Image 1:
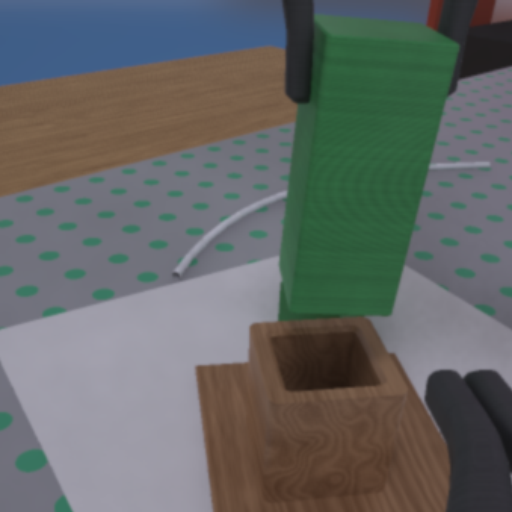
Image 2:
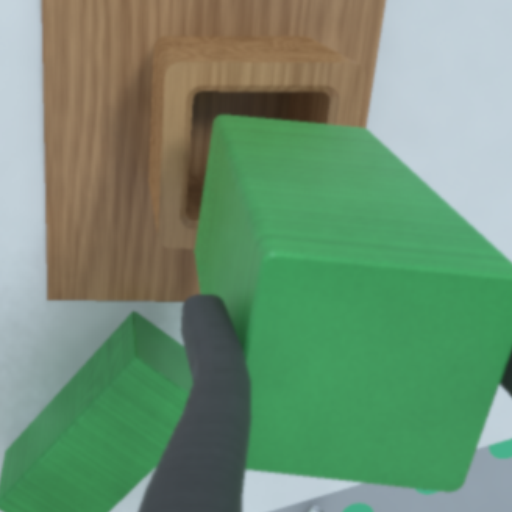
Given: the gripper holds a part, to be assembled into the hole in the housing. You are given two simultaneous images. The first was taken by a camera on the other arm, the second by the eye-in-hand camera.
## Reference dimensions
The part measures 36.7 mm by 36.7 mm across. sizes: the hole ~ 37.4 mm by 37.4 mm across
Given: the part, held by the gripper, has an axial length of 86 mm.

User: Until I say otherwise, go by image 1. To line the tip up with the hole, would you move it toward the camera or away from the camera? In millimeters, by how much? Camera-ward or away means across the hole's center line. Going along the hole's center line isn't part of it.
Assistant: 0 mm

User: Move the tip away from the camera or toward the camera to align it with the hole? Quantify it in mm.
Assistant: 0 mm

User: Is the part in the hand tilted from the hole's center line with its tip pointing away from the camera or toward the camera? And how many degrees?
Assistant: Toward, 0.7°

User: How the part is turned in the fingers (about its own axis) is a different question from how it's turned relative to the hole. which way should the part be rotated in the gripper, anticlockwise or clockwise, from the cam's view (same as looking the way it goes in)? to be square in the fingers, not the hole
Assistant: anticlockwise

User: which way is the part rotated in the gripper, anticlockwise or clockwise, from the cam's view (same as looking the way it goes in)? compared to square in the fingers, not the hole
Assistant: clockwise

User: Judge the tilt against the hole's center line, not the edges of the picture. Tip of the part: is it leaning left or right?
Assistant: Left.

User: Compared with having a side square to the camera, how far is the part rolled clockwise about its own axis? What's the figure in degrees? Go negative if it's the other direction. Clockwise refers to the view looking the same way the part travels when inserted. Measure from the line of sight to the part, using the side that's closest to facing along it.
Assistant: -15.3

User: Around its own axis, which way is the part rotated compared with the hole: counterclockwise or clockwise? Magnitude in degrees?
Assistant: Clockwise, 4.2°
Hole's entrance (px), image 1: (323, 355)
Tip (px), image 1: (332, 289)
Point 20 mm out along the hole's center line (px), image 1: (329, 313)
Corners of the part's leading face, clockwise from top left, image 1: (279, 264), (368, 267), (391, 316), (290, 313)
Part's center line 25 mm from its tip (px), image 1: (343, 225)
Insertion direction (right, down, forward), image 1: [-0.03, 0.80, 0.60]
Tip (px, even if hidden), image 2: (278, 195)
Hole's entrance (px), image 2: (256, 160)
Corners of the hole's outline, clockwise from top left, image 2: (193, 92), (333, 93), (315, 224), (185, 222)
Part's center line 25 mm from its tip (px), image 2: (296, 231)
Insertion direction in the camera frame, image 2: [0.03, -0.42, 0.91]
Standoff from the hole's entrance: 31 mm
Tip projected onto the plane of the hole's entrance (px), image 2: (256, 160)
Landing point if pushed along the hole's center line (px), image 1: (323, 355)

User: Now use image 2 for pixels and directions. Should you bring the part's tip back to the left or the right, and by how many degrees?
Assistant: The left, 2.9°
